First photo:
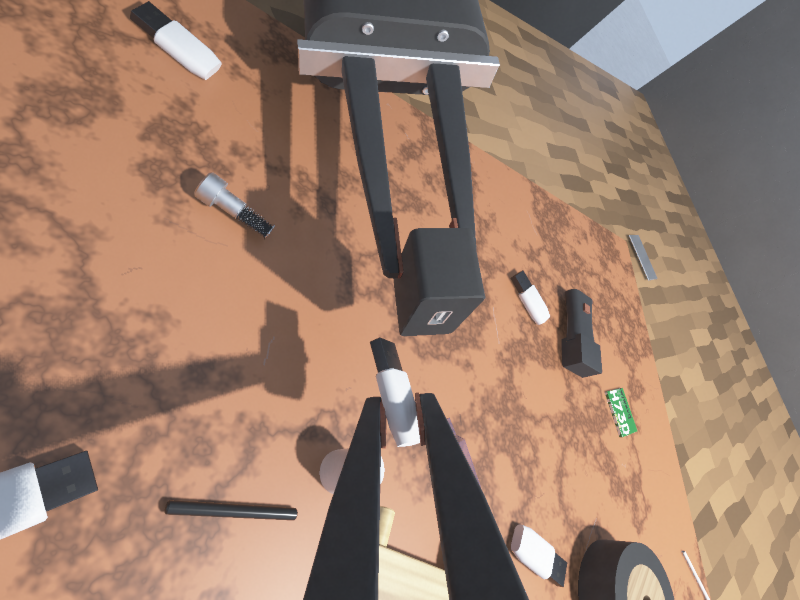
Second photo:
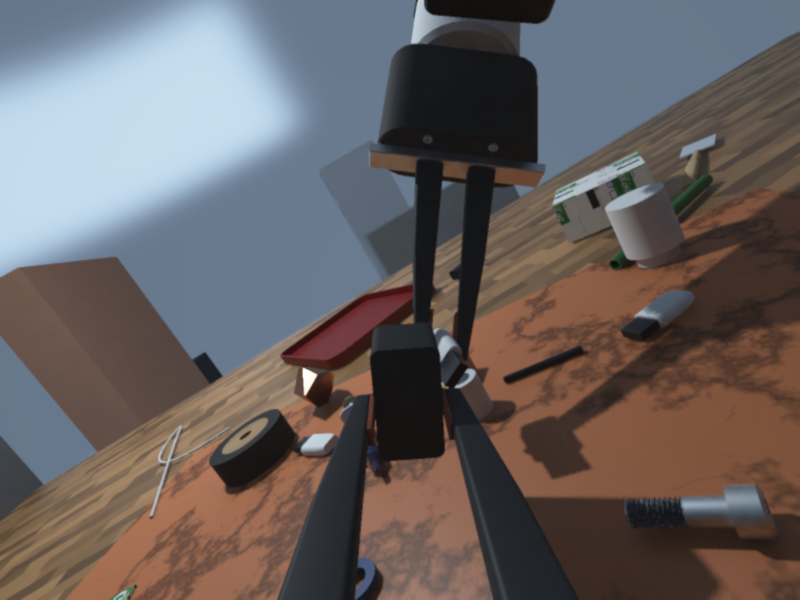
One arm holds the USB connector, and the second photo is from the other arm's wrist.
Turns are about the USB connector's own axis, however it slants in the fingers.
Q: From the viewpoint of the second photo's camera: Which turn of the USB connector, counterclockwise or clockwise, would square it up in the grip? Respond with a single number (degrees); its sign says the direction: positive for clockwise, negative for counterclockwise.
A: -25
